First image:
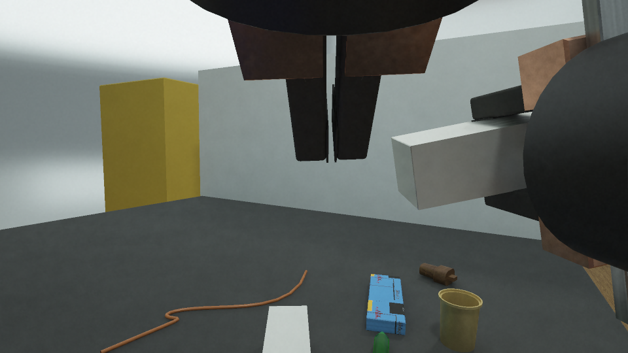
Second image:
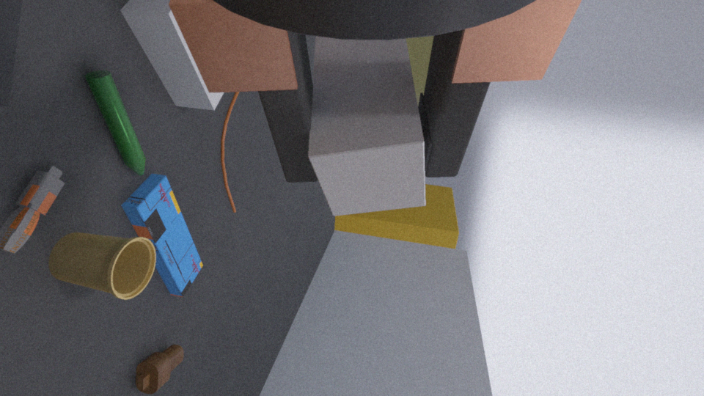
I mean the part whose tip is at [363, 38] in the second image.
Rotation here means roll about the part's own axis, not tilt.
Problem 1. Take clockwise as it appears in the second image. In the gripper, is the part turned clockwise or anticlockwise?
anticlockwise
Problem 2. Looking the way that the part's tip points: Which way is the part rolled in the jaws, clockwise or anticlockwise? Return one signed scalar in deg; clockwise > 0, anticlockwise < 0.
-8
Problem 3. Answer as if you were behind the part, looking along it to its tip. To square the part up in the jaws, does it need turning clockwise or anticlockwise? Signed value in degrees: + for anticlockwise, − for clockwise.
-8
